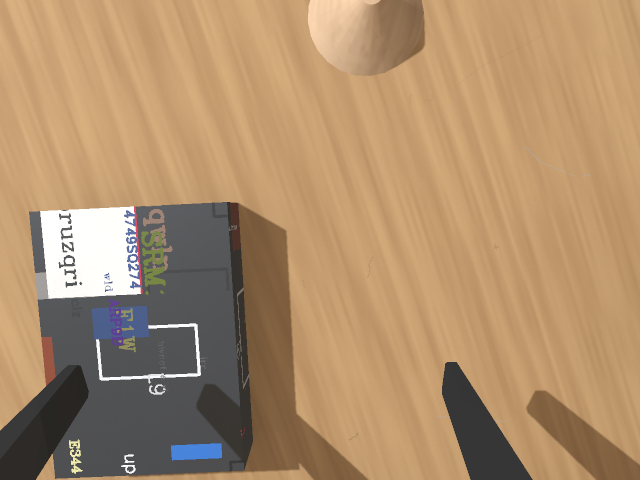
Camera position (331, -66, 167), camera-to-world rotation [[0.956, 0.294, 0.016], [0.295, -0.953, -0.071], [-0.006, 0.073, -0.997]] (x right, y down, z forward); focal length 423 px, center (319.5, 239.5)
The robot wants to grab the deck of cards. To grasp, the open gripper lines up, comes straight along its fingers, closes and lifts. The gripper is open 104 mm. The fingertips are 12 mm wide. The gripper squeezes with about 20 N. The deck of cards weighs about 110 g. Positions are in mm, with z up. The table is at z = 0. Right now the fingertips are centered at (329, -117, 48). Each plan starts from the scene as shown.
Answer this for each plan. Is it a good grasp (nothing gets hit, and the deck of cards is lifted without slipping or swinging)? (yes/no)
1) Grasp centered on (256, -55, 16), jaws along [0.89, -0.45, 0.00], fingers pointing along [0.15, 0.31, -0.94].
no
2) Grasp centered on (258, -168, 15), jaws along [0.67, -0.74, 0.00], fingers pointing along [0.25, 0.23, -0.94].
no
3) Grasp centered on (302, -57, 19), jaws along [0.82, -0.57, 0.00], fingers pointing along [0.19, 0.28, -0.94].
no
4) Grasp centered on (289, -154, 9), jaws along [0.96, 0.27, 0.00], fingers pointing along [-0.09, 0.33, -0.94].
yes
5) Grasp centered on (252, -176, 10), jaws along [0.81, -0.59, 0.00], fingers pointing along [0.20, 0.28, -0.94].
no
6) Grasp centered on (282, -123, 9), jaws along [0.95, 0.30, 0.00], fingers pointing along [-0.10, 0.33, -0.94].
yes
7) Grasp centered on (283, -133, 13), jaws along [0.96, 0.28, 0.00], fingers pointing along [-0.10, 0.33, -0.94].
yes
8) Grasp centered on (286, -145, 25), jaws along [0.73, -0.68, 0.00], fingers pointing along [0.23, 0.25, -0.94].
no
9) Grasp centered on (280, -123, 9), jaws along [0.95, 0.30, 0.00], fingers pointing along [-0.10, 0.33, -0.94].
yes
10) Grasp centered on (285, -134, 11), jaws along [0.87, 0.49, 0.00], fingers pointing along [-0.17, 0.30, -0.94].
yes
